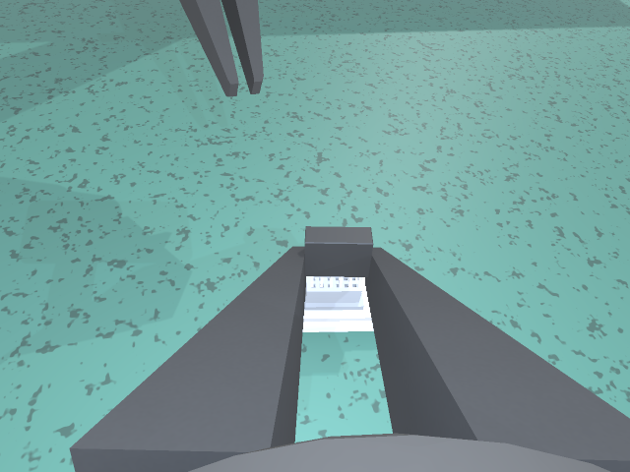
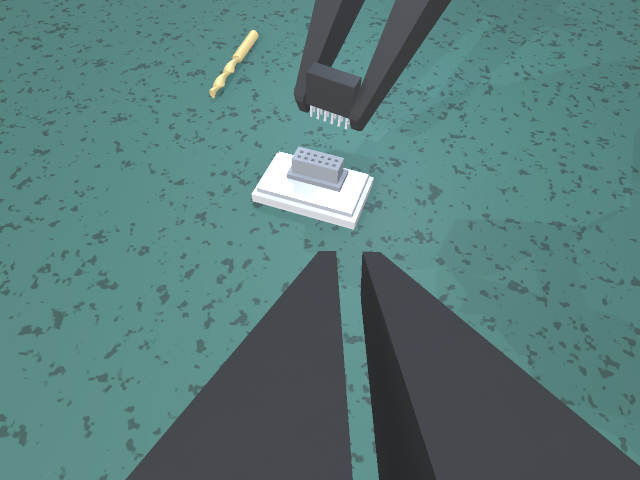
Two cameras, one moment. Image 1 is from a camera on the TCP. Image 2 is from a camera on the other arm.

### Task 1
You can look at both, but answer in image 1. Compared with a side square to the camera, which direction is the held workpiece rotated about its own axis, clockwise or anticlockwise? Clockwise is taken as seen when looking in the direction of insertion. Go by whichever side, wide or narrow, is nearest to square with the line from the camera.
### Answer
Anticlockwise
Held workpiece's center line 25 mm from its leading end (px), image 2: (334, 74)
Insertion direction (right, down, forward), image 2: [-0.01, 0.63, 0.78]
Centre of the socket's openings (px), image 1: (333, 282)
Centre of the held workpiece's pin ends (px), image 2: (330, 119)
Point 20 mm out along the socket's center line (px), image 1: (339, 252)
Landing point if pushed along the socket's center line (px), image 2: (329, 145)
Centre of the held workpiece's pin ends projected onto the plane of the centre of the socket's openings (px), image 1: (331, 304)
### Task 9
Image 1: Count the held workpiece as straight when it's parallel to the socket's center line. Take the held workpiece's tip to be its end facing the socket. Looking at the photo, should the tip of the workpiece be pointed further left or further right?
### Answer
It should be pointed further left.
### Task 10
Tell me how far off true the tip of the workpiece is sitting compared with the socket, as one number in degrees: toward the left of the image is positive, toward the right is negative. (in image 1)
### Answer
-4.5°
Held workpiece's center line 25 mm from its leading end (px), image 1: (338, 234)
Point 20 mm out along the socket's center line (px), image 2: (318, 124)
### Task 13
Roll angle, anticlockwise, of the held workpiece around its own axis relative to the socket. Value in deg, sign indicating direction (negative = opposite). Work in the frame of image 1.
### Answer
-4.4
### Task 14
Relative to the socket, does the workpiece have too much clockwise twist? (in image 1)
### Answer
Yes.
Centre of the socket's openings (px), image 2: (317, 158)
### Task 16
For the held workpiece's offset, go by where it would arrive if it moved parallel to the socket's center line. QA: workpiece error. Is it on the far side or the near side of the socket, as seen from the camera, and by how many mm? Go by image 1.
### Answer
Near side, 11.0 mm
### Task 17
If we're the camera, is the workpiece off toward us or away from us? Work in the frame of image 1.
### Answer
toward us
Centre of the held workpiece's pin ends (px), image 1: (335, 282)
